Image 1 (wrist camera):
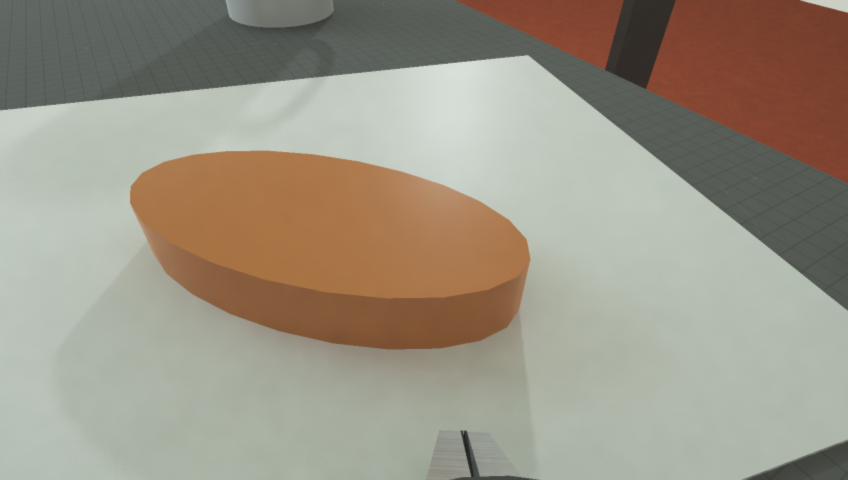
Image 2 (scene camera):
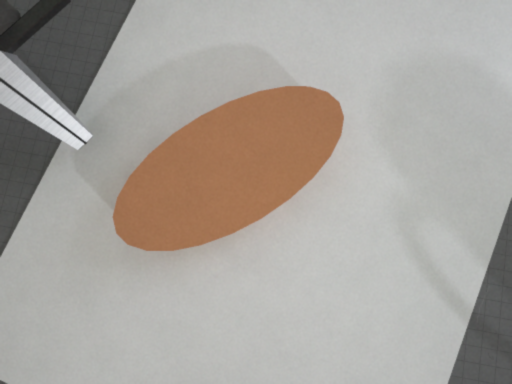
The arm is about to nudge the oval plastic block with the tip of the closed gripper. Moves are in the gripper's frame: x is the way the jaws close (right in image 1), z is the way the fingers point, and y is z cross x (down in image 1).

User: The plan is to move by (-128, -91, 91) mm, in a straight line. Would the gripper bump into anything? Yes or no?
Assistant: Yes
